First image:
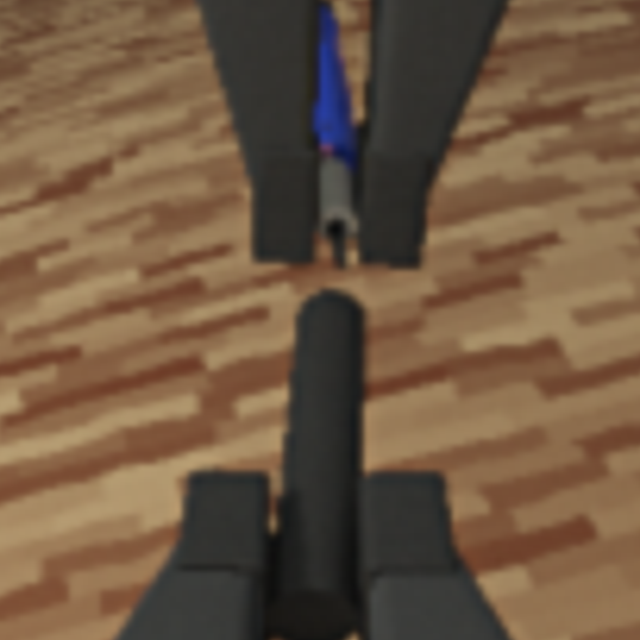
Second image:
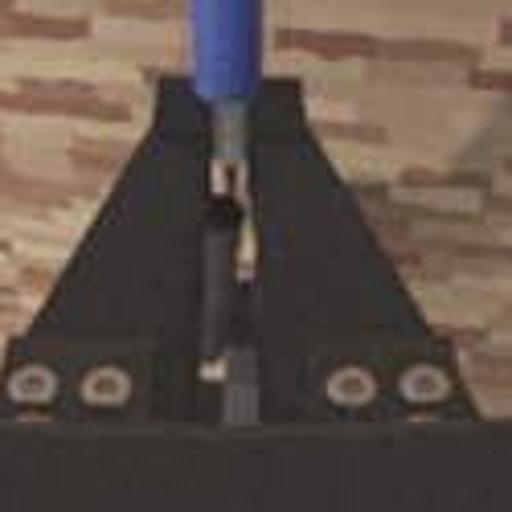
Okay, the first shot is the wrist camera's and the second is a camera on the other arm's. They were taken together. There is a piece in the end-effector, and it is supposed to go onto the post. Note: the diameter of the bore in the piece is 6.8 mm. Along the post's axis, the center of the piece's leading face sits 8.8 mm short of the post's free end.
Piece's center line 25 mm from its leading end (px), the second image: (212, 283)
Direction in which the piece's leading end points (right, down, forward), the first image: [0.02, -0.70, 0.72]
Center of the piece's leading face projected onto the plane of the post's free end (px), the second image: (220, 180)
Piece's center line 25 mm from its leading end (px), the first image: (323, 438)
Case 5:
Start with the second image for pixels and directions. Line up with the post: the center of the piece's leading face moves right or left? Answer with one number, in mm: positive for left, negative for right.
-1.6
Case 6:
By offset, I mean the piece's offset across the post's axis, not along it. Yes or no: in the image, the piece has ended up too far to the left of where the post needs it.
Yes
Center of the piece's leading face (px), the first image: (331, 318)
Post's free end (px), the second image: (230, 193)
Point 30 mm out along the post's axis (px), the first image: (359, 394)
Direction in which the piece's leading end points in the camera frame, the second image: [0.08, -0.63, -0.77]
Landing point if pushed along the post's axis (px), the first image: (327, 283)
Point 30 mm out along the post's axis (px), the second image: (232, 288)
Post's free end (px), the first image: (342, 264)
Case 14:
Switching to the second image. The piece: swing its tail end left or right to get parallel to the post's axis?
Right
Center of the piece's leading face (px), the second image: (221, 211)
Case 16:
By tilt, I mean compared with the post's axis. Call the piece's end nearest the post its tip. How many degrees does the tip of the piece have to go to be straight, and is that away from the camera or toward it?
2°, away from the camera
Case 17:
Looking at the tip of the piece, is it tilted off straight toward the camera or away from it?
Toward
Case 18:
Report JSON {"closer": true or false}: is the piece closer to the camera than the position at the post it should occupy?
{"closer": false}
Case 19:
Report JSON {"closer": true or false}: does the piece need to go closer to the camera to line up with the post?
{"closer": true}
